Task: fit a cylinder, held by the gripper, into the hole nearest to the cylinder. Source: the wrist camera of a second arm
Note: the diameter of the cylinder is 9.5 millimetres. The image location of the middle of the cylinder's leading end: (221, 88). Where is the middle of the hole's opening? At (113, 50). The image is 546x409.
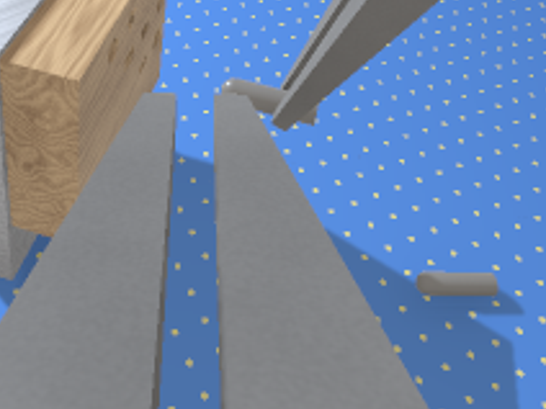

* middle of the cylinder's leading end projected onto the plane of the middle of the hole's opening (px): (109, 59)
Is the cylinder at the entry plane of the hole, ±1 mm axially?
no
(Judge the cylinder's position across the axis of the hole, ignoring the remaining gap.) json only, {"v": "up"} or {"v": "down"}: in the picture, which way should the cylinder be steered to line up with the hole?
{"v": "up"}
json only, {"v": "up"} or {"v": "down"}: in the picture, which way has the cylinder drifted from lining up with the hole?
{"v": "down"}
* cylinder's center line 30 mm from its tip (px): (305, 109)
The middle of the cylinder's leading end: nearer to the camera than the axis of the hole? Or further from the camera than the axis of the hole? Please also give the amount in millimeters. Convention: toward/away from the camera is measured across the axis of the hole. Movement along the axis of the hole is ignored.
Hard to tell from this view: probably between 4.0 mm nearer and 12.0 mm further. A closer look or another angle would help.
